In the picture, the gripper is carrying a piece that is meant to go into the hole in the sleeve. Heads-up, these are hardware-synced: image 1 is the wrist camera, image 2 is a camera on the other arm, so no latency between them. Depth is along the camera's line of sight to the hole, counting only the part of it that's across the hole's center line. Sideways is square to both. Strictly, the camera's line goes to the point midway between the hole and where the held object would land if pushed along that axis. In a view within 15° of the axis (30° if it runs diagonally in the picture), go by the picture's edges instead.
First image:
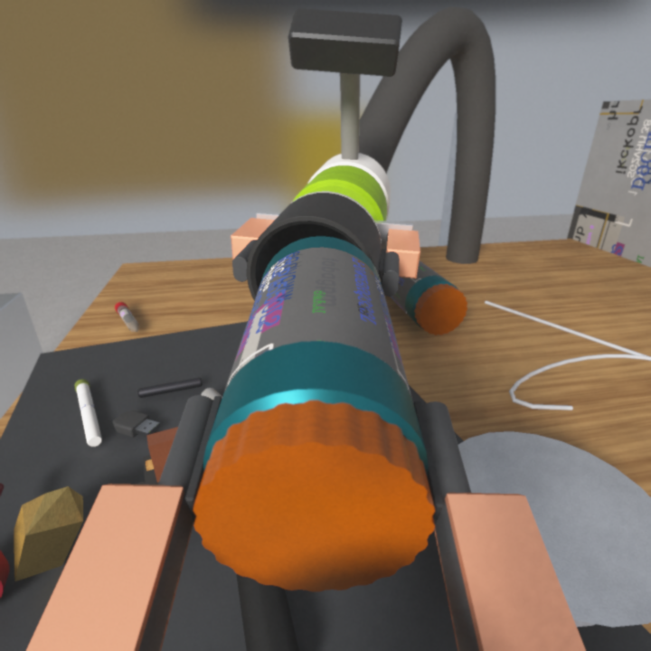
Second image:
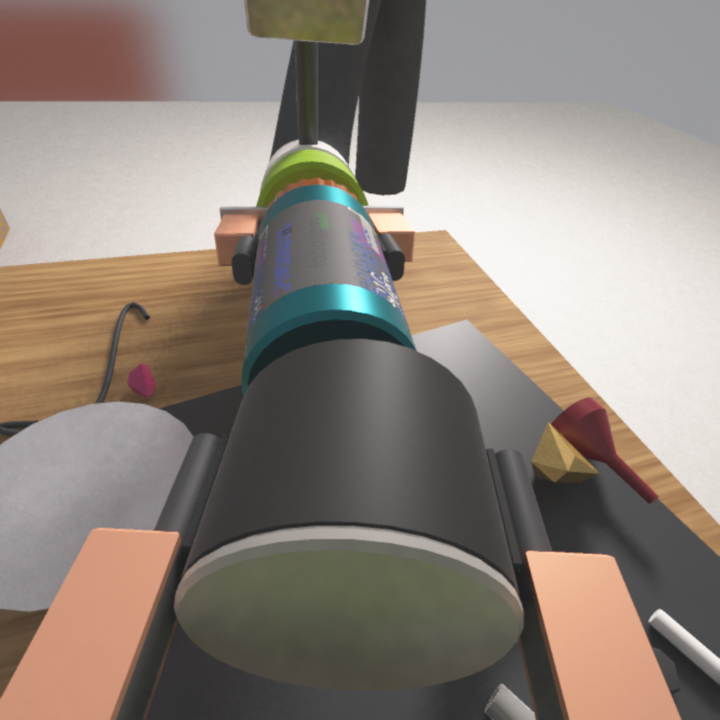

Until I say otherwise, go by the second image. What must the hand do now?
Tilt the piece's tail end 9 degrees right, pivoting on its leading end. Move the piece 8.3 mm right and 2.1 mm away from the camera. Then push it straight in.

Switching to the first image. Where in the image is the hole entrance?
(310, 282)

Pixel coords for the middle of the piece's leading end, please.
(321, 292)

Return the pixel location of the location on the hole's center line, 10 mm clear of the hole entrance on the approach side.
(306, 290)

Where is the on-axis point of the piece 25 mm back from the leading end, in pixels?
(320, 318)

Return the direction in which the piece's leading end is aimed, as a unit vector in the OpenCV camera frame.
[0.00, -0.51, 0.86]

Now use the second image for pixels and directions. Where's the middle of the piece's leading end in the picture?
(333, 389)

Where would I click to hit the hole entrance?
(358, 433)

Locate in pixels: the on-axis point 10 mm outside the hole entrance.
(359, 408)

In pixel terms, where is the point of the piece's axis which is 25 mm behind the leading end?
(328, 341)

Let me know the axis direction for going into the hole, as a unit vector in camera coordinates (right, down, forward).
[-0.04, 0.63, -0.78]

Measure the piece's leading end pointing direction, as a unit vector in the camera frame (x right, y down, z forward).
[0.12, 0.63, -0.77]

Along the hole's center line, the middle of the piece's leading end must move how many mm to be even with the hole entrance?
15.5 mm

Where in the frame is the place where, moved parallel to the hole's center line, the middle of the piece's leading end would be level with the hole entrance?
(329, 426)

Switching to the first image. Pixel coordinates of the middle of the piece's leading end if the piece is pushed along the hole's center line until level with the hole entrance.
(326, 279)
